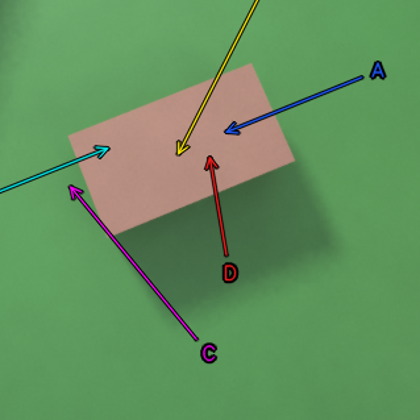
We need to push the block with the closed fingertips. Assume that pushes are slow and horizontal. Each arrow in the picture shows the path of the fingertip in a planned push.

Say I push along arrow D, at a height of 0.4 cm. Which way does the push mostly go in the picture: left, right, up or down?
up

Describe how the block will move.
It slides, and turns counterclockwise by about 30° (seen from above).
